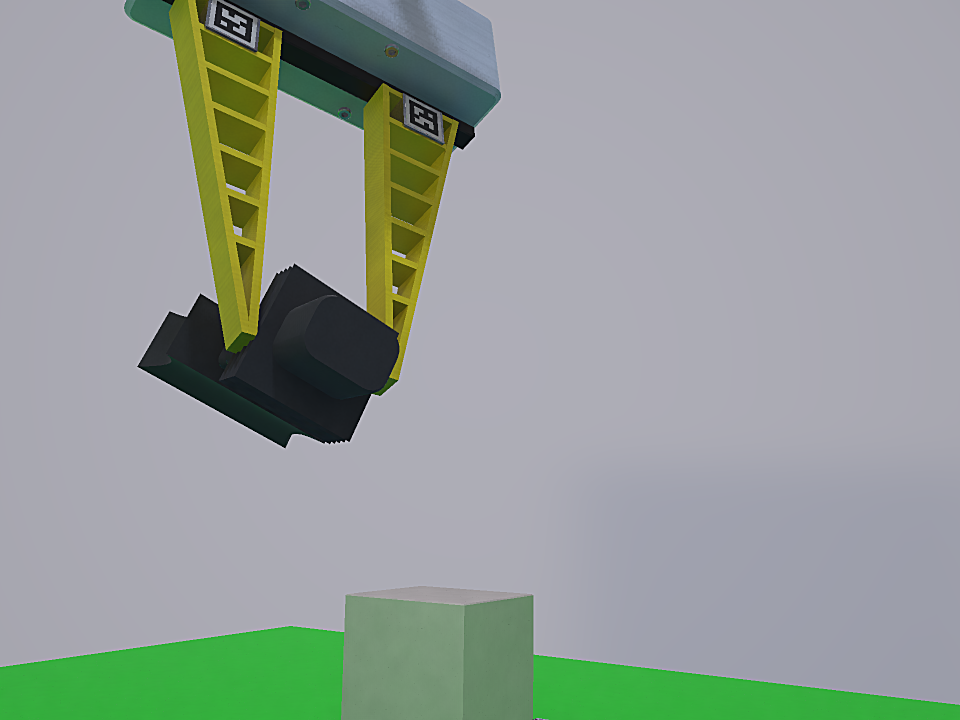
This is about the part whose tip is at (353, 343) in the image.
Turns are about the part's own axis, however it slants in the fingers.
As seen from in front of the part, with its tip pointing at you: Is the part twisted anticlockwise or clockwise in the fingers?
Clockwise
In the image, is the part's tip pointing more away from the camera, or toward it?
Toward
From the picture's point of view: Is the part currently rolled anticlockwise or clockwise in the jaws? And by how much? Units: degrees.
Clockwise, 14.4 deg
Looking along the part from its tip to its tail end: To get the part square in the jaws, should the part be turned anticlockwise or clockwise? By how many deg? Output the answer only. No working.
Anticlockwise, 14.4 deg
